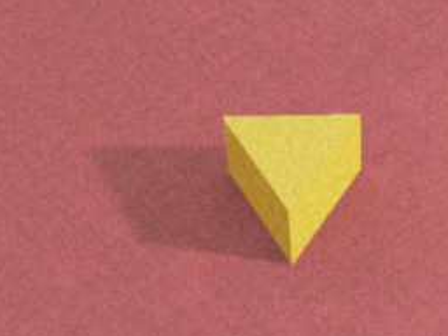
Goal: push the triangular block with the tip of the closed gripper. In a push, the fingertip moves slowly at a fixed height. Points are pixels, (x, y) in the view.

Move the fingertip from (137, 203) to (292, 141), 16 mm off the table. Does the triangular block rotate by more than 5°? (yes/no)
yes
